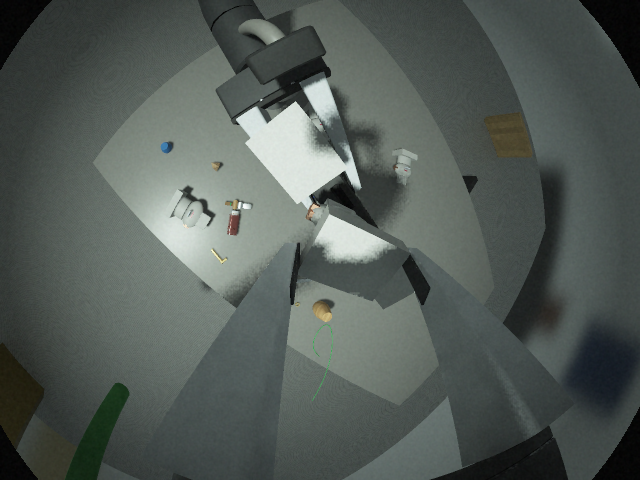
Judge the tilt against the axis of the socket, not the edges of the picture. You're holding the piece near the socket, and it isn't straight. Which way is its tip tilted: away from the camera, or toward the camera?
toward
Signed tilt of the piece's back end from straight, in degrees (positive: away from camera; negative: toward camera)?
+1.6°
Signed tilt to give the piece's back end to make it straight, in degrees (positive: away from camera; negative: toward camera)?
-1.6°
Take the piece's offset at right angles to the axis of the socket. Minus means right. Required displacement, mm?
-6 mm
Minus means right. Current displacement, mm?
6 mm
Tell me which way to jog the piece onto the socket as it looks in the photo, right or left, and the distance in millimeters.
Right, 6 millimeters
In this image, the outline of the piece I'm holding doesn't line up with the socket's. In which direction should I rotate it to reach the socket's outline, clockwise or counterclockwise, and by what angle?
Clockwise, 27.0°.
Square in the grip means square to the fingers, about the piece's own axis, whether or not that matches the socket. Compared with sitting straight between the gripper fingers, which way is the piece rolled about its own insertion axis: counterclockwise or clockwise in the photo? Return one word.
clockwise
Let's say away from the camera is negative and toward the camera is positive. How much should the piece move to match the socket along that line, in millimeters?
+2 mm
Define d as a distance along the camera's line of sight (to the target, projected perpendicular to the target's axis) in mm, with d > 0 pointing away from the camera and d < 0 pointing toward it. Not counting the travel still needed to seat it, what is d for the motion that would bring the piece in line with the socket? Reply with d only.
-2
